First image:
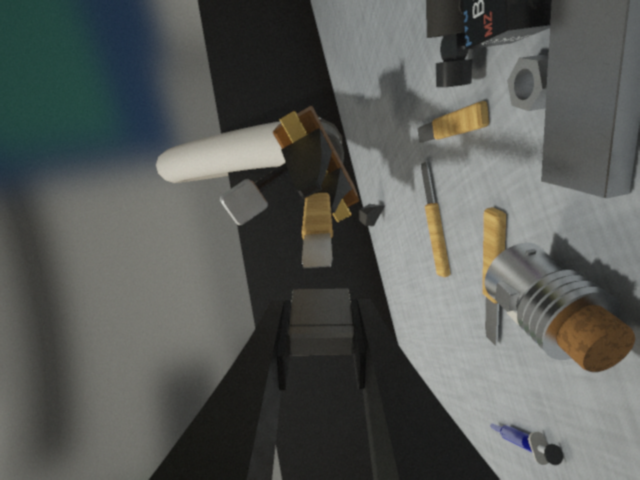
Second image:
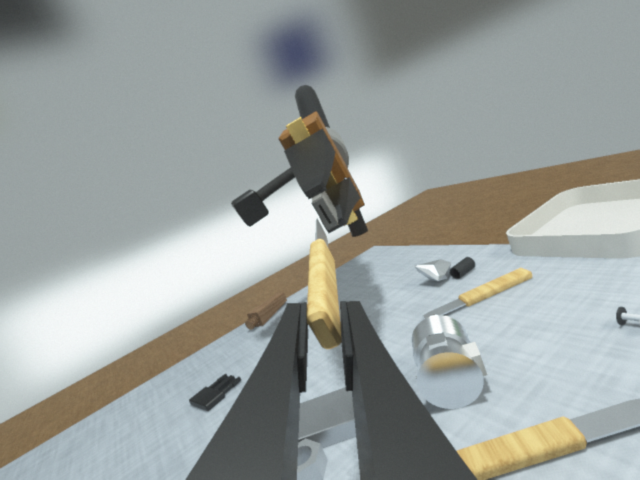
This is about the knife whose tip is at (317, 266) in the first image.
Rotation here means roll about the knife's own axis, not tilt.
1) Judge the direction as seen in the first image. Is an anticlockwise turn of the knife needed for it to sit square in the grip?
yes
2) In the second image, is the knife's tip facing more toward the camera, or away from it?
away
